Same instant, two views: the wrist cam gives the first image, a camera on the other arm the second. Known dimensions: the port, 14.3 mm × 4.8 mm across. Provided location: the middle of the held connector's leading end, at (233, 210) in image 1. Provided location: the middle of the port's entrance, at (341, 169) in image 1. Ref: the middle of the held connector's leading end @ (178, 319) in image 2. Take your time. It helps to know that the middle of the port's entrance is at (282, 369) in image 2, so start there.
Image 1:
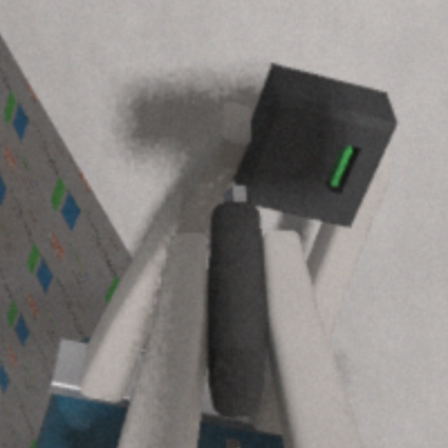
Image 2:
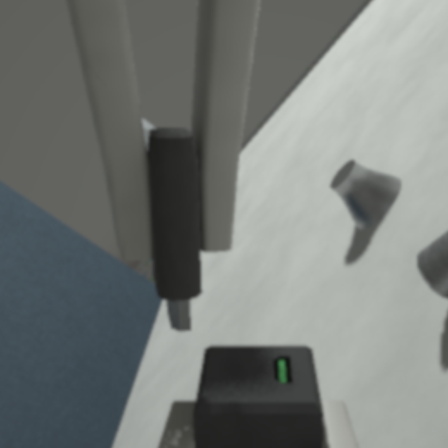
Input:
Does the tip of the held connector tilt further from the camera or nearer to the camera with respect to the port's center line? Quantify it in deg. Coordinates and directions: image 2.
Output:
0°
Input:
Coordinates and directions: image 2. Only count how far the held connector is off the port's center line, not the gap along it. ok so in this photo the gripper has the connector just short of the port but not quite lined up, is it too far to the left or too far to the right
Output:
too far to the left
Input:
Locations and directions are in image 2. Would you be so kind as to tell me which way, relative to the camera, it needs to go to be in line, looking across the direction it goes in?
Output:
Away from the camera
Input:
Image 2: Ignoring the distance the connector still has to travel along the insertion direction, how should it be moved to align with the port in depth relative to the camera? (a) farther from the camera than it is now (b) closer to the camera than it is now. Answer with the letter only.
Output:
a
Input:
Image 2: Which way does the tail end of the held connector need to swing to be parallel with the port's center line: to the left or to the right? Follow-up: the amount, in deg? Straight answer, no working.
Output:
0°
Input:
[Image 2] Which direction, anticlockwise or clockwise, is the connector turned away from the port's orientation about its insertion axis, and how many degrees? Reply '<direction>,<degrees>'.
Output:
anticlockwise,13
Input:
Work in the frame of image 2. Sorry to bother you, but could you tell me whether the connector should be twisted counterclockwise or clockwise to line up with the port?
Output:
Clockwise
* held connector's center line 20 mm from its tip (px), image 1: (235, 275)
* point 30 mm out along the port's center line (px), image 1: (361, 257)
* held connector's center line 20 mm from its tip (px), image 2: (174, 241)
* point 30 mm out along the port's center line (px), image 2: (284, 260)
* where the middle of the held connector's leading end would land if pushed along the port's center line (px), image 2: (180, 380)
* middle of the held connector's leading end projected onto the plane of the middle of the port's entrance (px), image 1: (232, 164)
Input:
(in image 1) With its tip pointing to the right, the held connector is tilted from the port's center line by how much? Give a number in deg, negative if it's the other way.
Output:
0
